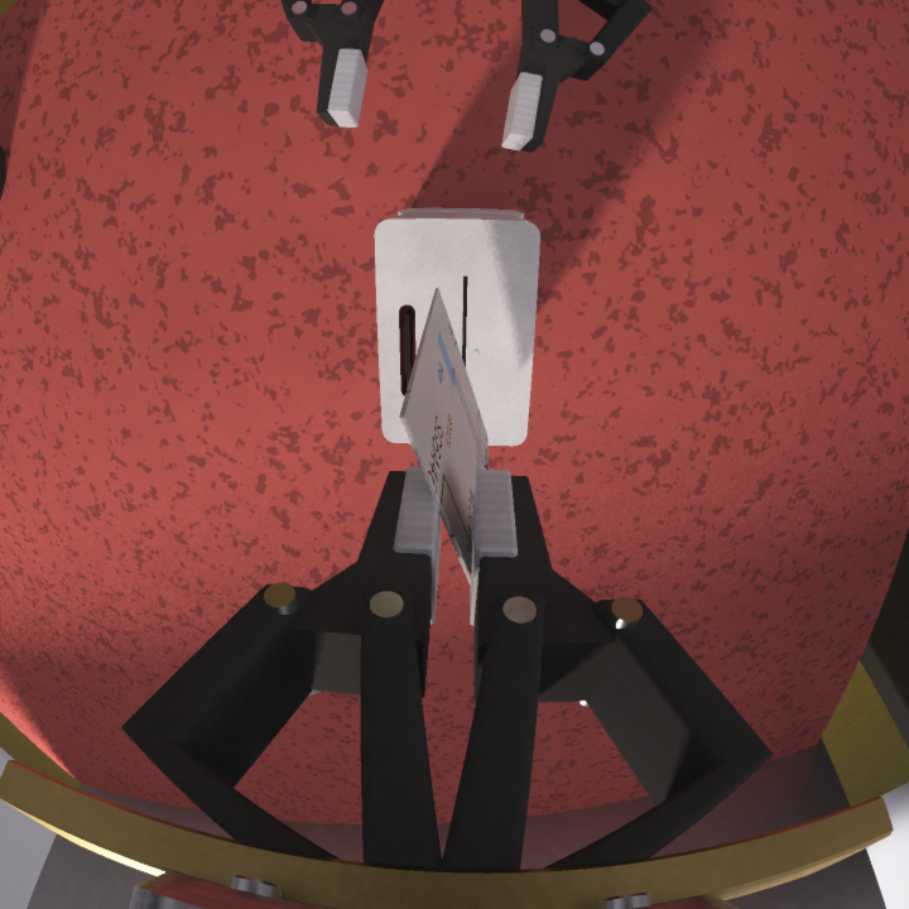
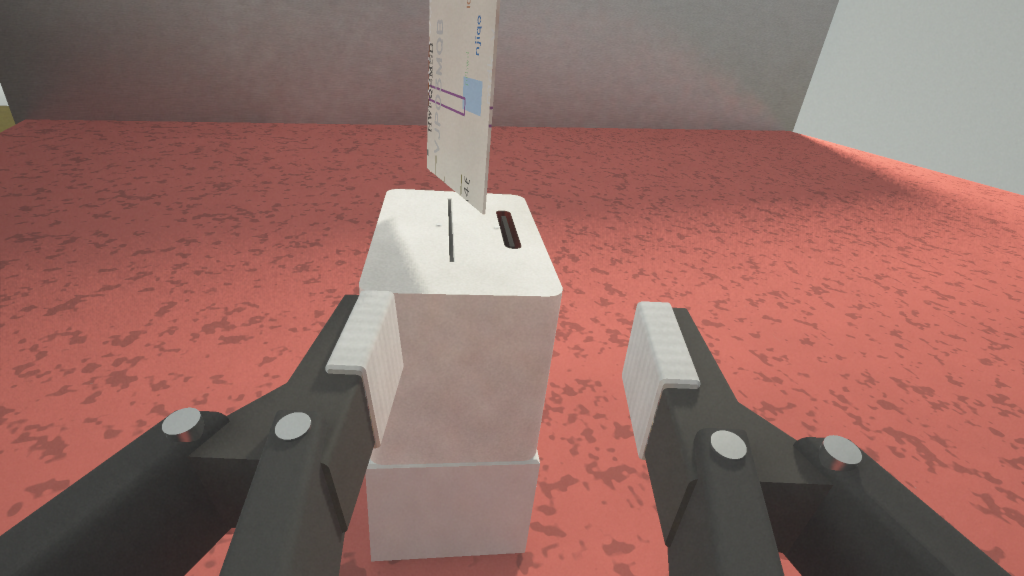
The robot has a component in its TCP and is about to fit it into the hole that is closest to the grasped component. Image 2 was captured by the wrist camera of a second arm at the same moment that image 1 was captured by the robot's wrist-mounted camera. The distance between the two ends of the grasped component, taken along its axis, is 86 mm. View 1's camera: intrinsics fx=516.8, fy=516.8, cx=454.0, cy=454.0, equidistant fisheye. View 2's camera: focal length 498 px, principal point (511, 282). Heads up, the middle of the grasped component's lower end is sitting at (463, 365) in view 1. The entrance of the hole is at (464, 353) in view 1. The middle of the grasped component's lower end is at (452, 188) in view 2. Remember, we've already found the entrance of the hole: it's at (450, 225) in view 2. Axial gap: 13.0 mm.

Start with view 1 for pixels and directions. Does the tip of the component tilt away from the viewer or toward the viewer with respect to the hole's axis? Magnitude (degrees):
Toward, 3°
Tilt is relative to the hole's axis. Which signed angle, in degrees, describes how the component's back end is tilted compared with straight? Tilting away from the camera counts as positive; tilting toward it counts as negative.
+3°
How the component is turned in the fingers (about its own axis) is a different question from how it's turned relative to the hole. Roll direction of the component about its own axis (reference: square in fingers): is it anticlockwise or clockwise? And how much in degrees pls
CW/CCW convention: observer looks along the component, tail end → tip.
Anticlockwise, 19°
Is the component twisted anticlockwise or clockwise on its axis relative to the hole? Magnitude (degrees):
Anticlockwise, 18°
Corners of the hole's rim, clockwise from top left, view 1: (463, 278), (467, 279), (464, 421), (460, 421)
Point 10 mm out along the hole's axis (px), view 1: (463, 362)
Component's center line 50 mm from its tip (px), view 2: (459, 15)
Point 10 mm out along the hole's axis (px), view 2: (451, 197)
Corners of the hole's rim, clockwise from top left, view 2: (447, 199), (451, 199), (453, 259), (449, 259)
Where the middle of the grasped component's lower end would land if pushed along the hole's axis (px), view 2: (450, 225)
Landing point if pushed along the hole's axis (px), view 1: (463, 353)
